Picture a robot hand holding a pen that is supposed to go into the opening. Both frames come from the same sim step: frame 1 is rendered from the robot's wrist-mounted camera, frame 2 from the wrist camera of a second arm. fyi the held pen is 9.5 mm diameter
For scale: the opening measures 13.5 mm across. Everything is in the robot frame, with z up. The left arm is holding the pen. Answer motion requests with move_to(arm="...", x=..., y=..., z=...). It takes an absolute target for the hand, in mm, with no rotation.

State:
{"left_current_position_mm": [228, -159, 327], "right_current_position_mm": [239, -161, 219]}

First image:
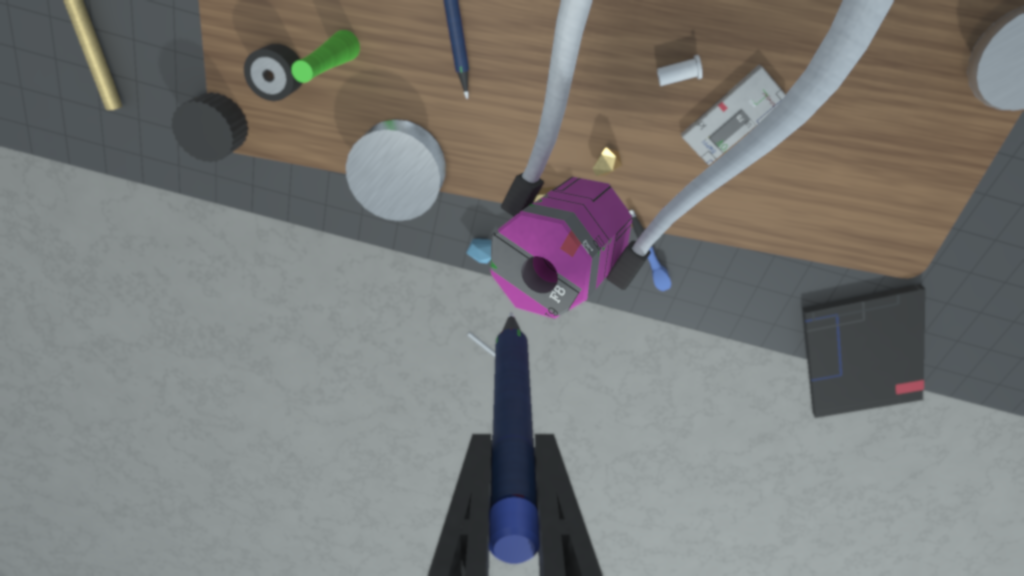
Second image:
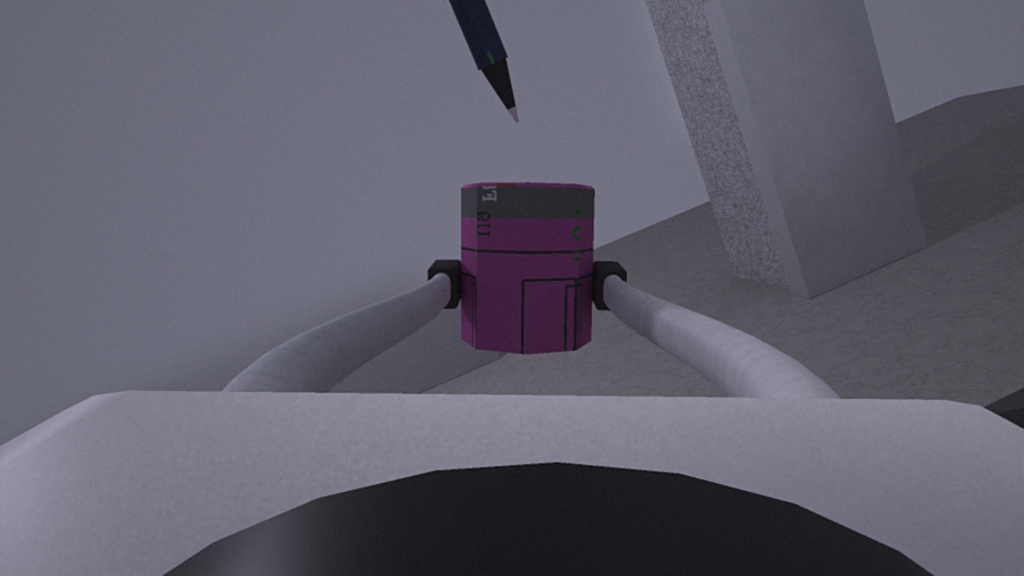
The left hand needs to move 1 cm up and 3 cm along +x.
move_to(arm="left", x=258, y=-159, z=337)
